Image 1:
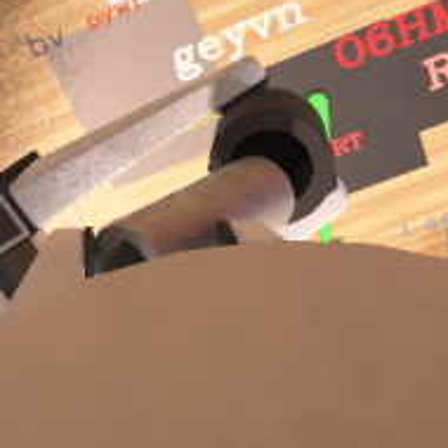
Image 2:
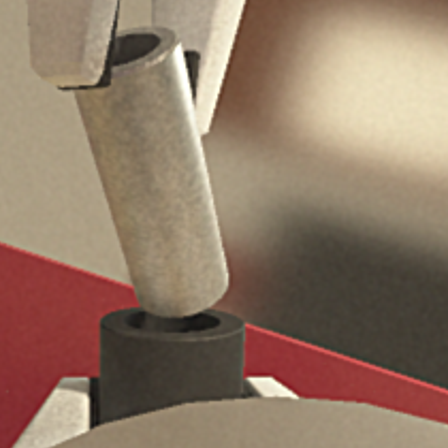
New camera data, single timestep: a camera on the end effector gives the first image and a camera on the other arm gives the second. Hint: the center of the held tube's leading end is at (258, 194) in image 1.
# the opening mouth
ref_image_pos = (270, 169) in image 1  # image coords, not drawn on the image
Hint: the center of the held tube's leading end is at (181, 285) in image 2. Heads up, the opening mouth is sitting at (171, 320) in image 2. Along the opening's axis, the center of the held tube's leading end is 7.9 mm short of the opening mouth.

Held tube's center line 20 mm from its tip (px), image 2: (160, 200)

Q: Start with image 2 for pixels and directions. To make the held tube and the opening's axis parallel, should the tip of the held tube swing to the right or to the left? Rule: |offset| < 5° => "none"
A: Left

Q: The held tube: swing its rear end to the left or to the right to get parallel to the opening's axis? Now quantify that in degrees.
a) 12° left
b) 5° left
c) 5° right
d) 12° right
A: d
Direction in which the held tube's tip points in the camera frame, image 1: [0.68, -0.26, 0.68]
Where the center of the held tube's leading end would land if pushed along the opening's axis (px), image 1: (259, 183)

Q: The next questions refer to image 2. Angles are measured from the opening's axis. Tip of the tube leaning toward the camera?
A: No

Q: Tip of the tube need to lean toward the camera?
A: Yes
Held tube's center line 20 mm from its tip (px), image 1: (209, 221)
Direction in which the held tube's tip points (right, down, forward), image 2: [0.26, 0.75, 0.61]
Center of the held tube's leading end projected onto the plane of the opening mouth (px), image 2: (180, 325)

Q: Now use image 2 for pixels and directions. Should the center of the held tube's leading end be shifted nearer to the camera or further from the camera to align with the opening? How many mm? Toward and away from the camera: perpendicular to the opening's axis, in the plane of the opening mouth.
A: 3.9 mm further

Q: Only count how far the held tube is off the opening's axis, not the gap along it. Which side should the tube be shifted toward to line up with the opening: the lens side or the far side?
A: the far side
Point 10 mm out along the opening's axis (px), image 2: (172, 271)
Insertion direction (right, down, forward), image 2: [0.00, 0.98, 0.20]
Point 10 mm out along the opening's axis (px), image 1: (270, 182)
